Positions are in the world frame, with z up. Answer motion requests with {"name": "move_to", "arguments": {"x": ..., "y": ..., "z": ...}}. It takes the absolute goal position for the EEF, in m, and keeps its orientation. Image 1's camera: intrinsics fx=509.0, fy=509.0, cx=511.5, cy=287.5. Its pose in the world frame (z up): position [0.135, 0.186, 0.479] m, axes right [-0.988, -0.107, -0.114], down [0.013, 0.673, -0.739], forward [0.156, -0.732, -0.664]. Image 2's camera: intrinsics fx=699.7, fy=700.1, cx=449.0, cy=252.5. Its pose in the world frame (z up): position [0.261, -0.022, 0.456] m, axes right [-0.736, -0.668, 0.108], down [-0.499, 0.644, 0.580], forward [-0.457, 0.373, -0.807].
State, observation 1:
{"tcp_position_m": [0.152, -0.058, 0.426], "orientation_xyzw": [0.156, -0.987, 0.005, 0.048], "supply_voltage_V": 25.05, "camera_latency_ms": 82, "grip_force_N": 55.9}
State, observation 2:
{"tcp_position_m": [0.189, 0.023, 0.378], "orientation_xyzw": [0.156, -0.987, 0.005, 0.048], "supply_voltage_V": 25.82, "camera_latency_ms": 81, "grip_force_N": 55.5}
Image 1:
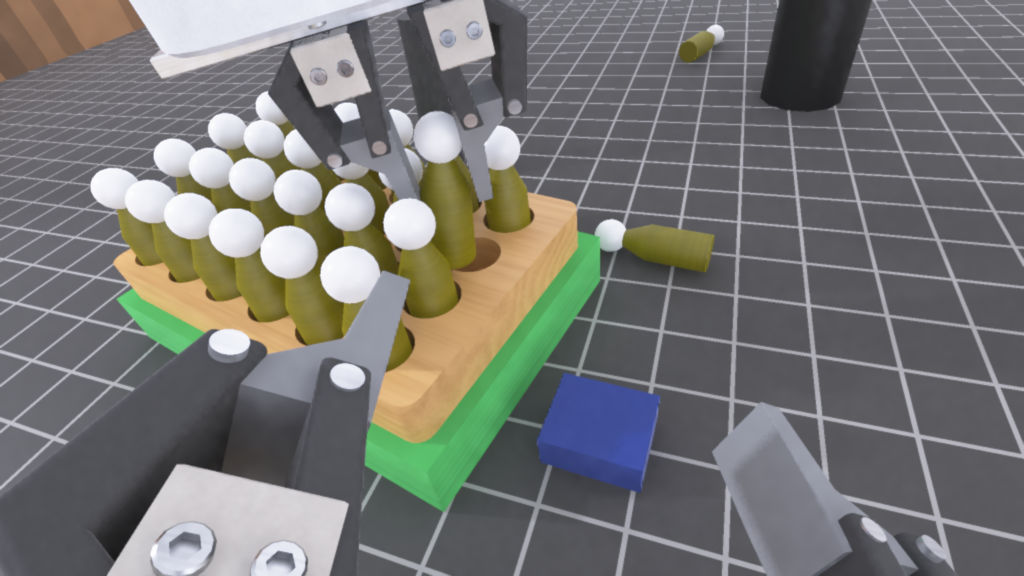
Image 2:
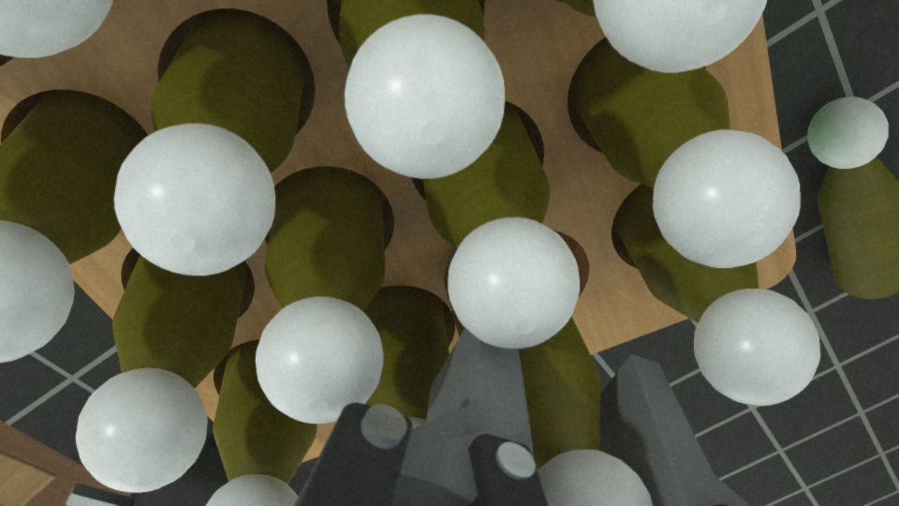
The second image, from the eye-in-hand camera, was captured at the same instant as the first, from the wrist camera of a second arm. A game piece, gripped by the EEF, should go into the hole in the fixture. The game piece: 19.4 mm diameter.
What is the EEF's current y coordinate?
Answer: 0.023 m
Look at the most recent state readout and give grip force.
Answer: 55.5 N
